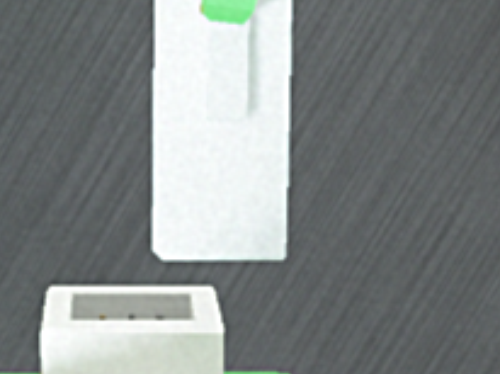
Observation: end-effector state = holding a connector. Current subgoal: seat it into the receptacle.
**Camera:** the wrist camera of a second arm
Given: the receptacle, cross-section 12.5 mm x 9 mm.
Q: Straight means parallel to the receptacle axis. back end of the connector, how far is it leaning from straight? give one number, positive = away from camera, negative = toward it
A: +11.1°
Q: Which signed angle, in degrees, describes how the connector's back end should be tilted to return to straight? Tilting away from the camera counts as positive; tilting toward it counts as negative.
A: -11.1°
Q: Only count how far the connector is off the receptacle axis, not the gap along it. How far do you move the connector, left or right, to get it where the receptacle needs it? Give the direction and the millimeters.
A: 8.5 mm left
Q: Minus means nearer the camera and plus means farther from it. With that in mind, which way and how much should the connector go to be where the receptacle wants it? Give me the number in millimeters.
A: +2.9 mm
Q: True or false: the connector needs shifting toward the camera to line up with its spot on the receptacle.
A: False
